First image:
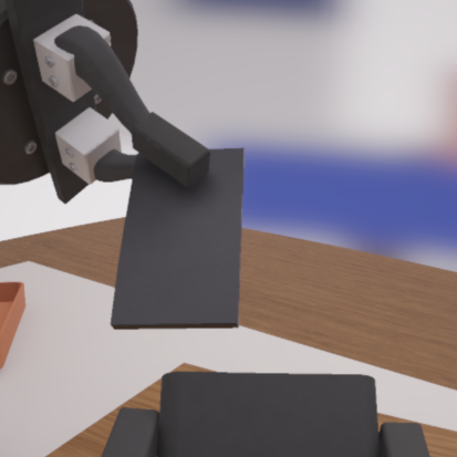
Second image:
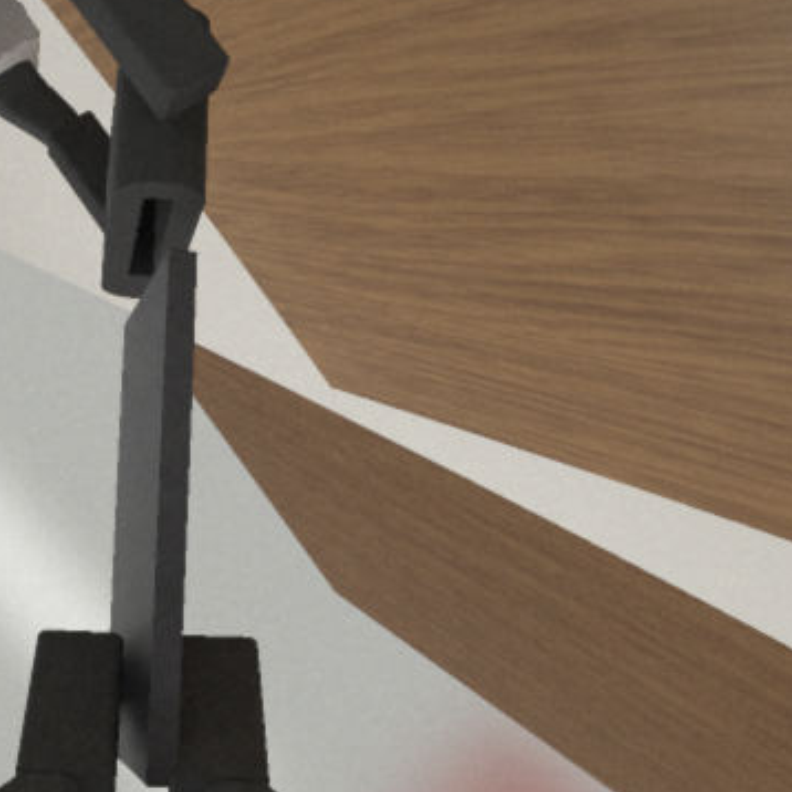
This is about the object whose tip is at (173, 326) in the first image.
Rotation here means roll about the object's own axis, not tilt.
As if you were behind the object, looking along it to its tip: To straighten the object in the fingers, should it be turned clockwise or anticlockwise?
Anticlockwise
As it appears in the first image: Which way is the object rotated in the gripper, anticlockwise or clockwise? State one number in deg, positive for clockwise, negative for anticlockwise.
-10
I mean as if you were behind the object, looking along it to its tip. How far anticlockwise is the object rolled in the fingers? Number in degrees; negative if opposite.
-10
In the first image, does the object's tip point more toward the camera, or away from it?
Toward
